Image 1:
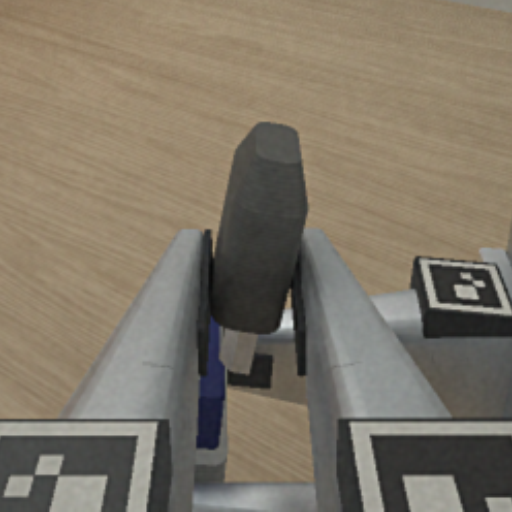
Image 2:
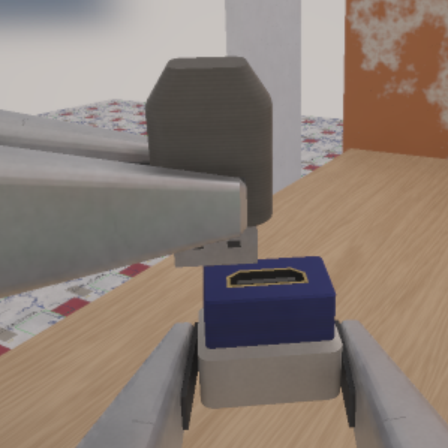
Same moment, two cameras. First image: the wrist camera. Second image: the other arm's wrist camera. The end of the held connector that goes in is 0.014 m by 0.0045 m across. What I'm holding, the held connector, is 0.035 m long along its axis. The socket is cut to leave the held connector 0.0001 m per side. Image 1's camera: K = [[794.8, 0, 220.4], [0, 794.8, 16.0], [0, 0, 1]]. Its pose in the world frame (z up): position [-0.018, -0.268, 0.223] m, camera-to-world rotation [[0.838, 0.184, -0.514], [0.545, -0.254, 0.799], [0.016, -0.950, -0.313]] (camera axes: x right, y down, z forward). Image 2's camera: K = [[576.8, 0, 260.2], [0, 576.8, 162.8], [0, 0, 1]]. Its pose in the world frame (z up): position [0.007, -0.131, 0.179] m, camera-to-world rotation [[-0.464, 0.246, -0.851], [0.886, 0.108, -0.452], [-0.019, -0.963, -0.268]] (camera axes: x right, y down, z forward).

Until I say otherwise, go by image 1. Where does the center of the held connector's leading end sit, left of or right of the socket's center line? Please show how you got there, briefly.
Tip at [234, 339], socket at [180, 341]
Gap along the axis ≈ 9.1 mm
Pushed straight in, it lands at [228, 386]
Its miss has a component of 51.9 px right
Scale that way ≈ 6.11 px/mm
Offset = 51.9 / 6.11 = 8.5 mm
Answer: Right
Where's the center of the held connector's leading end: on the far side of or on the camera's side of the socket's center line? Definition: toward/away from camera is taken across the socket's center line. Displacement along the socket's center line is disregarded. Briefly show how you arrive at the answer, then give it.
Image 1: tip at [234, 339], socket at [180, 341]
Image 2: tip at [216, 258], socket at [266, 277]
Let g be the gap along the axis, d the offset away from image 1's camera, and s the offset to the right in image 1
s ≈ 8.5 mm
In image 1 it looks 0.8 mm out along the axis: 0.76 g + 0.65 d - 0.03 s = 0.8
In image 2 it looks -8.6 mm across the axis (right is positive): 1.0 d + 0.04 s = -8.6
Solving: g = 9.0 mm, d = -8.9 mm
Answer: Camera's side
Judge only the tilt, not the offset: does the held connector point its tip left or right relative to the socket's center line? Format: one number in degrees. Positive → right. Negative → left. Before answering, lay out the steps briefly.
Tip at [234, 339]
30 mm back along its center line: [271, 170]
If it were straight, that would be at [254, 168]
The difference has a component of 17.0 px right
At about 7.01 px/mm, that's 17.0 / 7.01 = 2.4 mm
Its back end leans asin(2.4 / 30) = 5° that way, so its tip points left
Answer: -5
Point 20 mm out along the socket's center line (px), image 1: [190, 239]
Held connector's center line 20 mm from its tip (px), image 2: [211, 153]
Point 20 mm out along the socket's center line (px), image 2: [265, 180]
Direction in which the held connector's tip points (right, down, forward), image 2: [0.01, 0.91, 0.42]
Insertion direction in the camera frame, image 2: [0.01, 0.94, 0.34]
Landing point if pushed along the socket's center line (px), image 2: [218, 303]
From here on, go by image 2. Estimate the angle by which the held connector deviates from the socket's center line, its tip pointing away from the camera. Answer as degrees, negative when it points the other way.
5
